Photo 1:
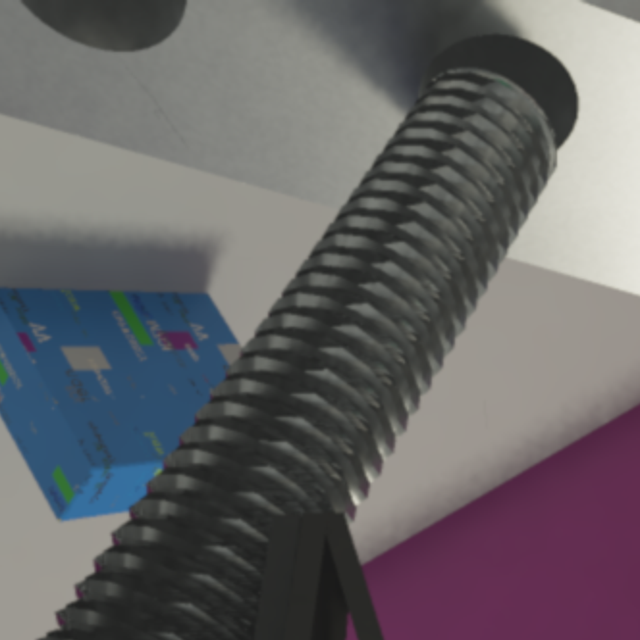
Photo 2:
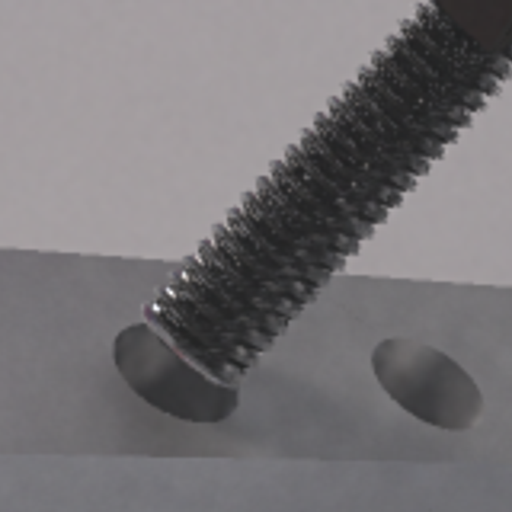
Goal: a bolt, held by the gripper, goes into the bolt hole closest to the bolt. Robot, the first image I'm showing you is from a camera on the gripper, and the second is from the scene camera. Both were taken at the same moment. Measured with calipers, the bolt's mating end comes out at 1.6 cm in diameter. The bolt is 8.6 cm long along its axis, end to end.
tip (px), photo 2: (187, 348)
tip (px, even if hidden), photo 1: (490, 131)
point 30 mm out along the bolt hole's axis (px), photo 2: (299, 187)
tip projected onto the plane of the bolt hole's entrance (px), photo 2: (176, 365)
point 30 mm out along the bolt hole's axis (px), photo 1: (492, 322)

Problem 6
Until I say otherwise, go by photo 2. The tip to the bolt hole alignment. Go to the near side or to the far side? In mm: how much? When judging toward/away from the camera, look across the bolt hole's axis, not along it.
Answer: near side, 1.2 mm

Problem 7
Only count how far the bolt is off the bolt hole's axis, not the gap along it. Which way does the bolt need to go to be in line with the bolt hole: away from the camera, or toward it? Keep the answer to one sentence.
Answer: It needs to go toward the camera.
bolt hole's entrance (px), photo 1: (499, 105)
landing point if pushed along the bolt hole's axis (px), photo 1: (491, 113)

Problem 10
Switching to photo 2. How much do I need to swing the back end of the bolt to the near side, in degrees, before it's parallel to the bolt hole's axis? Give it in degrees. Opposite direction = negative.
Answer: 20

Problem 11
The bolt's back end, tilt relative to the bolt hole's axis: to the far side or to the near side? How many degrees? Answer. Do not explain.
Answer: far side, 20 degrees
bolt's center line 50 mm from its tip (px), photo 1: (253, 503)
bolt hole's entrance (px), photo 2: (176, 372)

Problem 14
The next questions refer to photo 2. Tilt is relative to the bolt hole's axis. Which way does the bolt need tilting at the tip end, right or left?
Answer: Right

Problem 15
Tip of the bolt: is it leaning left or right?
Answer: Left.
